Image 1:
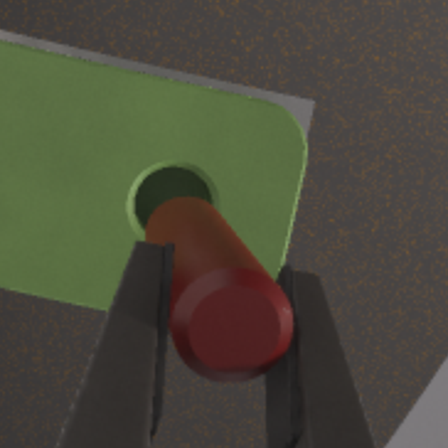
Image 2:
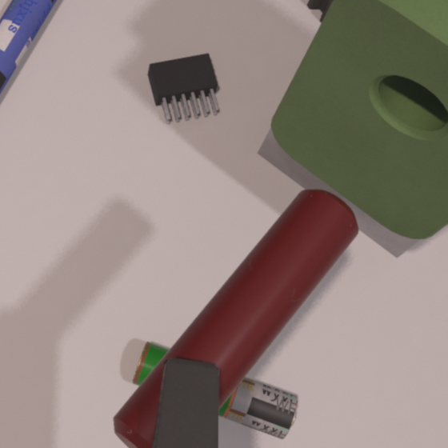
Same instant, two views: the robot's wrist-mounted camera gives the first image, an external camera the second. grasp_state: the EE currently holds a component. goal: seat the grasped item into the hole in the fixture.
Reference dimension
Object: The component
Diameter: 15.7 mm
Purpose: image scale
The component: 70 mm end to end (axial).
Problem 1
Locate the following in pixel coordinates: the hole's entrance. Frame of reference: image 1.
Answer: [173, 206]
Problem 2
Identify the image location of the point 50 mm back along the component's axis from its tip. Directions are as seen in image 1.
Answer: [215, 294]
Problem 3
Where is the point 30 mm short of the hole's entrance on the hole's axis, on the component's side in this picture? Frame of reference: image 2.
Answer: [334, 199]
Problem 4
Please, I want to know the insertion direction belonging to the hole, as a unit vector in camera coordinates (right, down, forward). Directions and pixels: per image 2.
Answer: [0.65, -0.72, 0.25]
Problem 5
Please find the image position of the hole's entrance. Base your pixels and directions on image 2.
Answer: [408, 108]
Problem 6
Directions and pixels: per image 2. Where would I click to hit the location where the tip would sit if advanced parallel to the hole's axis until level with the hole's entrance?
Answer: [411, 110]
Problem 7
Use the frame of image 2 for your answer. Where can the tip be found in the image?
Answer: [333, 207]
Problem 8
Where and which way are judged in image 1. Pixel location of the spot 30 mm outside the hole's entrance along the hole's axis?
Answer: [185, 228]
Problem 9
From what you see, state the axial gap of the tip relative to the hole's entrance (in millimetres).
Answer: 31.9 mm
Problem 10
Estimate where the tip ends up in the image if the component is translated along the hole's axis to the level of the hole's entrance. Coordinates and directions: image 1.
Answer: [172, 210]
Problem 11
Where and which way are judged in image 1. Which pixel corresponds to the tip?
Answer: [185, 234]
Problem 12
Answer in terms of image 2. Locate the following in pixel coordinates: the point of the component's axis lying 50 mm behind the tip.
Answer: [196, 376]
